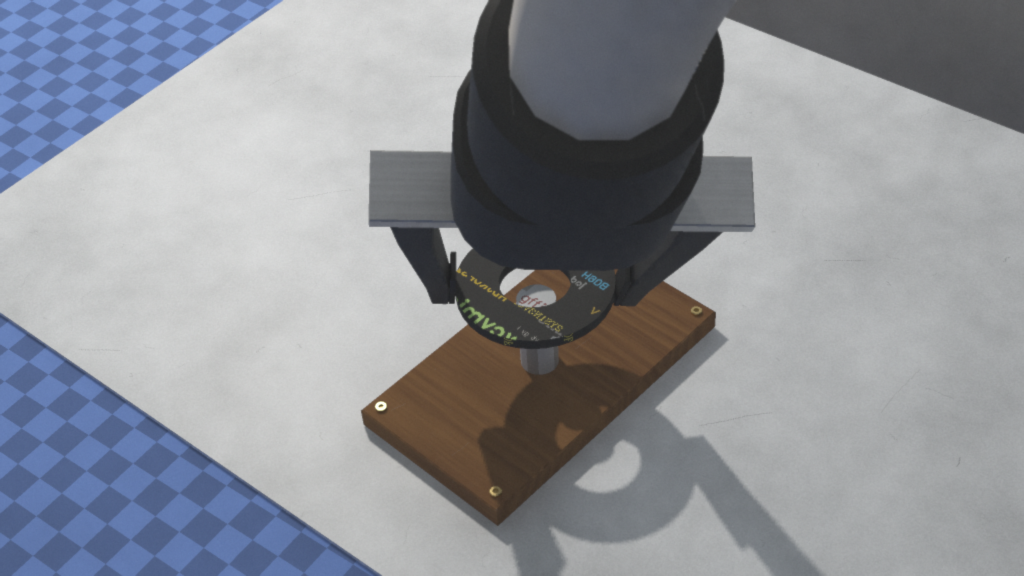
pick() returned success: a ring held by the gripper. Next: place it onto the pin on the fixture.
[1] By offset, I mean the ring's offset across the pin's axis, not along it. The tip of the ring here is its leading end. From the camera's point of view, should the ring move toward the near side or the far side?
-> Toward the far side.

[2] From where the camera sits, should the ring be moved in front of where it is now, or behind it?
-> behind

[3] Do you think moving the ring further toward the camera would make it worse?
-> Yes
